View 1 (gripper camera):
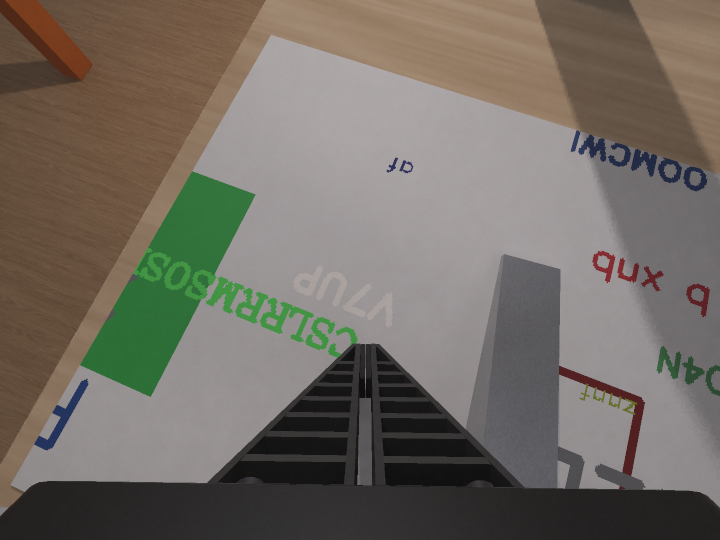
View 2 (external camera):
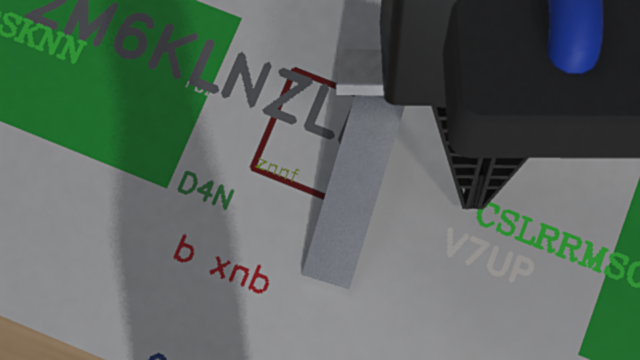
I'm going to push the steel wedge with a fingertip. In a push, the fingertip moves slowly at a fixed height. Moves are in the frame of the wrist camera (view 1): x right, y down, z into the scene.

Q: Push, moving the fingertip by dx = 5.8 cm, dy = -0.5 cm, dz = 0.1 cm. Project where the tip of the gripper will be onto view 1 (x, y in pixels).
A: (523, 338)

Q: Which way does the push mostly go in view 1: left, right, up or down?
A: right

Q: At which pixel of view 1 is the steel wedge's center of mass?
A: (513, 399)

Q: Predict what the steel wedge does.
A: It slides, and turns clockwise by about 30° (seen from above).

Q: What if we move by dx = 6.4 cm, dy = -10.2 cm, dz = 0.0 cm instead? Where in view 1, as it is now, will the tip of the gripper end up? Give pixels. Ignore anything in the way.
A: (543, 72)

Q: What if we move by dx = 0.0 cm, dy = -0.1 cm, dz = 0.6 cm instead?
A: (365, 347)

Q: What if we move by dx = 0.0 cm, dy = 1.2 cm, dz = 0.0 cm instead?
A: (365, 386)

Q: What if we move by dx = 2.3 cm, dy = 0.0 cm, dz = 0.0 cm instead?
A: (429, 352)

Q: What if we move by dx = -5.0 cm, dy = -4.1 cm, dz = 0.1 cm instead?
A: (229, 239)

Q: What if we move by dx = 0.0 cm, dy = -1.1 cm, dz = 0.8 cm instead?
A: (365, 318)
